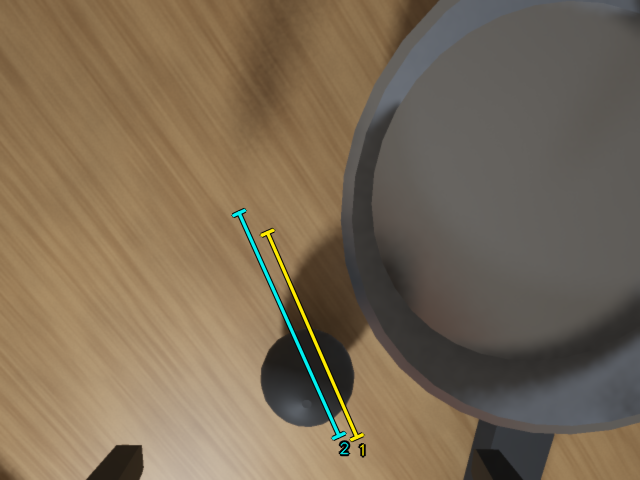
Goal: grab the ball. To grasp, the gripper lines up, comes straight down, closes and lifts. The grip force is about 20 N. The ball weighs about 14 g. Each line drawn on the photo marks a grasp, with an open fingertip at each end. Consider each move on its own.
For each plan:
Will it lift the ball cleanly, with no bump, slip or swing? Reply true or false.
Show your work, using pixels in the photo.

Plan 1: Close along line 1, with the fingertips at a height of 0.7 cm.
Open fingertips: (267, 232) and (356, 437)
Way in: clear.
The fingers overlap it by 2.8 cm from their tips.
Width at the pads: 3.5 cm
Once gripped, the pads press on it about 10° from head-on.
Weight: about 14 g
Center of mass: (307, 376), 0.6 cm horizontally from the middle of where it's gripped
The pads can hold that.
Answer: true

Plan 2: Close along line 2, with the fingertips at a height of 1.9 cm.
Open fingertips: (239, 212) and (338, 435)
Way in: clear.
The fingers overlap it by 1.6 cm from their tips.
Width at the pads: 3.4 cm
Once gripped, the pads press on it about 10° from head-on.
Weight: about 14 g
Center of mass: (307, 376), 0.2 cm horizontally from the middle of where it's gripped
The pads can hold that.
Answer: true
